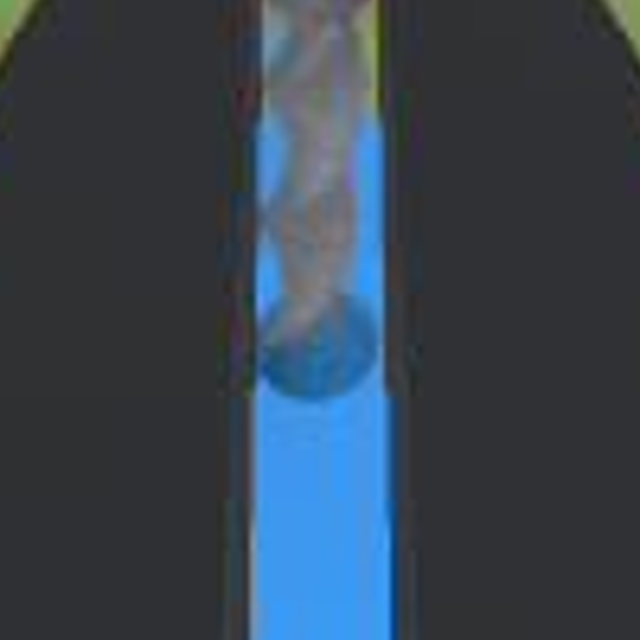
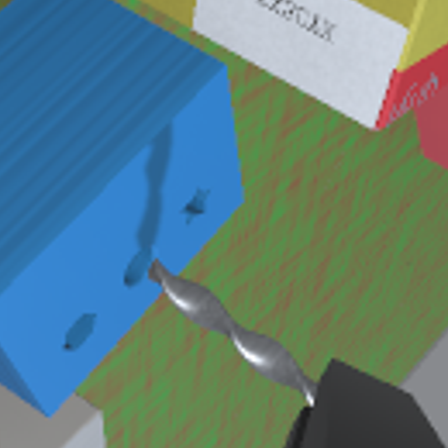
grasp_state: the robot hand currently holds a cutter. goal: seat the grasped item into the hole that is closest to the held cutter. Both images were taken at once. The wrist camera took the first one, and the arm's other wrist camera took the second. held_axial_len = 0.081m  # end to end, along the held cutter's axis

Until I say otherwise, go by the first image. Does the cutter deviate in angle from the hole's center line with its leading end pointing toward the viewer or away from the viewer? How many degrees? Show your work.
Leading end at [301, 316]
30 mm back along its center line: [310, 103]
If it were straight, that would be at [265, 114]
The difference has a component of 4.2 px away from the viewer
At about 13.71 px/mm, that's 4.2 / 13.71 = 0.3 mm
Its tail end leans asin(0.3 / 30) = 1° that way, so its leading end points toward the viewer
Answer: Toward, 1°
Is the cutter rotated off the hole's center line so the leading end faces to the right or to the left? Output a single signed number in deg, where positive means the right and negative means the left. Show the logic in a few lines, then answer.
Leading end at [301, 316]
30 mm back along its center line: [310, 103]
If it were straight, that would be at [265, 114]
The difference has a component of 47.2 px to the right
At about 15.48 px/mm, that's 47.2 / 15.48 = 3.0 mm
Its tail end leans asin(3.0 / 30) = 6° that way, so its leading end points to the left
Answer: -6
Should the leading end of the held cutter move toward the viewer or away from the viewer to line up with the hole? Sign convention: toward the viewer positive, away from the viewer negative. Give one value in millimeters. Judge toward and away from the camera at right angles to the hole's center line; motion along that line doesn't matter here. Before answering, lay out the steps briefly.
The first image: leading end at [301, 316], hole at [313, 339]
The second image: leading end at [153, 269], hole at [140, 266]
Let g be the gap along the axis, d the offset away from the first image's camera, and s the offset to the right in the first image
s ≈ -0.6 mm
In the first image it looks 1.7 mm out along the axis: 0.42 g + 0.91 d = 1.7
In the second image it looks 2.5 mm out along the axis: 0.9 g + 0.35 d + 0.26 s = 2.5
Solving: g = 2.7 mm, d = 0.6 mm
Answer: 0.6
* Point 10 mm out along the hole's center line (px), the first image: [302, 278]
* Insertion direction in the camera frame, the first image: [0.07, 0.62, 0.78]
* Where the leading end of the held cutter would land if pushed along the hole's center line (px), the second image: [143, 262]
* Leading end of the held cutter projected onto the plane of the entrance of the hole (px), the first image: [304, 333]
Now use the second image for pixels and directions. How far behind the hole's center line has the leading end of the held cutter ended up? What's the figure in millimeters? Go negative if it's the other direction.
0.2
